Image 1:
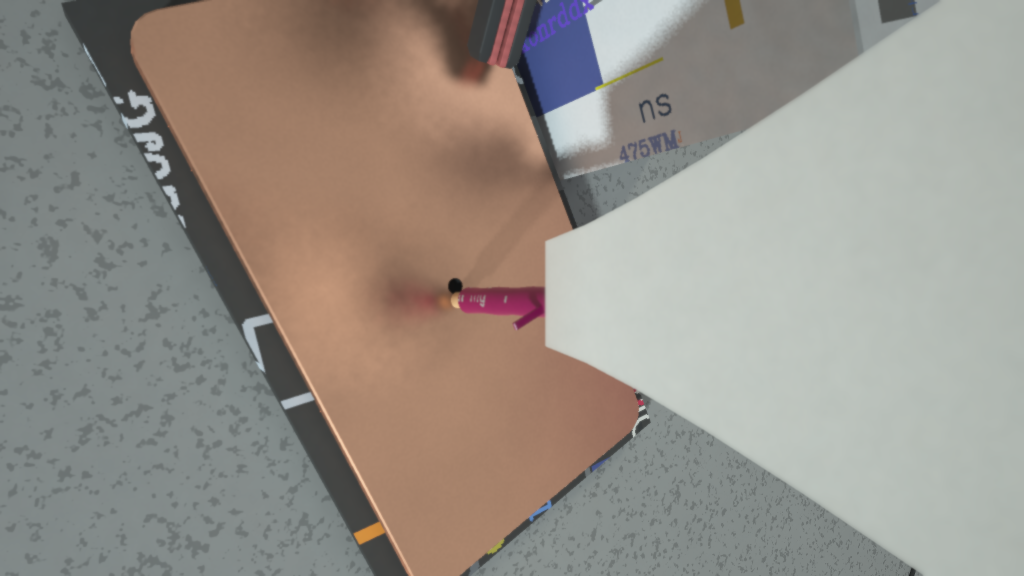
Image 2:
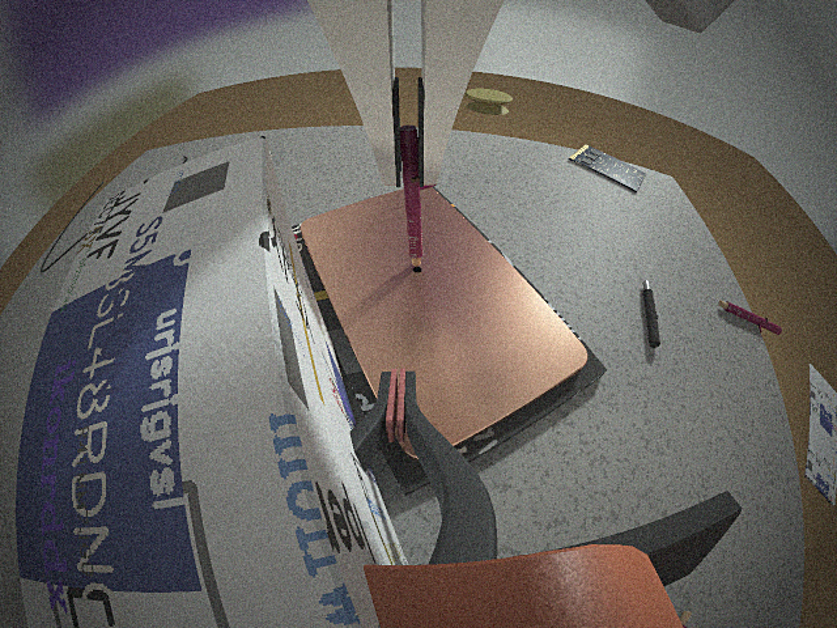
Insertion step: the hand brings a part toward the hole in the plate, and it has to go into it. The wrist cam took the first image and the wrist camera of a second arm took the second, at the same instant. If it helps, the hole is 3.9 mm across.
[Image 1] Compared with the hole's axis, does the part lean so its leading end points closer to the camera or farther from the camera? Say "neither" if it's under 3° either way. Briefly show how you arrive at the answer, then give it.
If it were straight, the part would be seen about 27° from end-on
It's seen about 29° from end-on
Its tail end leans 29 - 27 = 2° farther from the camera, so its leading end points closer to the camera
Answer: neither
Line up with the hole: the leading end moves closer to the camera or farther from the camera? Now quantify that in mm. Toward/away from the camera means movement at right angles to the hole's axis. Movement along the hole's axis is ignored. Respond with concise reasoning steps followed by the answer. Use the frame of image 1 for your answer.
Image 1: leading end at (457,300), hole at (455,286)
Image 2: leading end at (416,263), hole at (417,269)
Let g be the gap along the axis, d the offset away from image 1's camera, and s the offset downward in image 1
s ≈ 3.3 mm
In image 1 it looks 0.4 mm out along the axis: 0.44 g + 0.9 d - 0.02 s = 0.4
In image 2 it looks 2.8 mm out along the axis: 0.71 g - 0.01 d + 0.71 s = 2.8
Solving: g = 0.6 mm, d = 0.2 mm
Answer: 0.2 mm closer
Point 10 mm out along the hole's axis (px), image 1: (475,285)
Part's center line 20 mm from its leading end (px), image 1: (504,301)
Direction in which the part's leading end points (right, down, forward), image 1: [-0.57, 0.00, 0.82]
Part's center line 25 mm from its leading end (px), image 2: (413,216)
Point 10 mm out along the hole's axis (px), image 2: (417,252)
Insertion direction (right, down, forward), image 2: [0.00, 0.61, 0.79]
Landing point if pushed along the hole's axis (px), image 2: (416,264)
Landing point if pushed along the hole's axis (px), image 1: (456,300)
